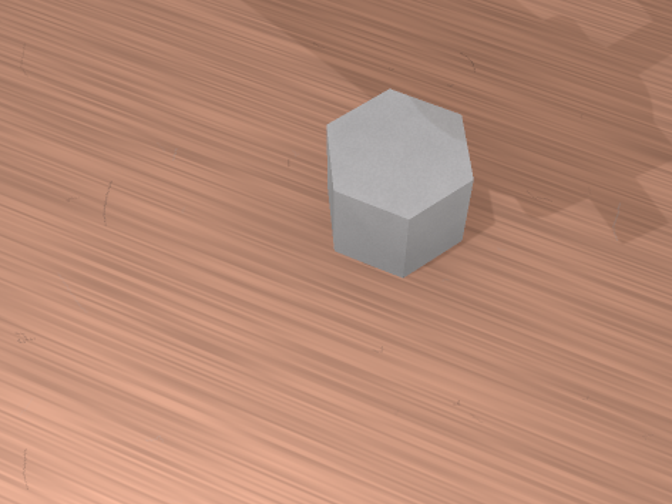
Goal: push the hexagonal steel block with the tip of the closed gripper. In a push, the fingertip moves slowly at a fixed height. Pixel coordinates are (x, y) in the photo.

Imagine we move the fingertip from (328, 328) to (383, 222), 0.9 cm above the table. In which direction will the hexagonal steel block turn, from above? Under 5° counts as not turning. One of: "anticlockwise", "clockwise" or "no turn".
no turn
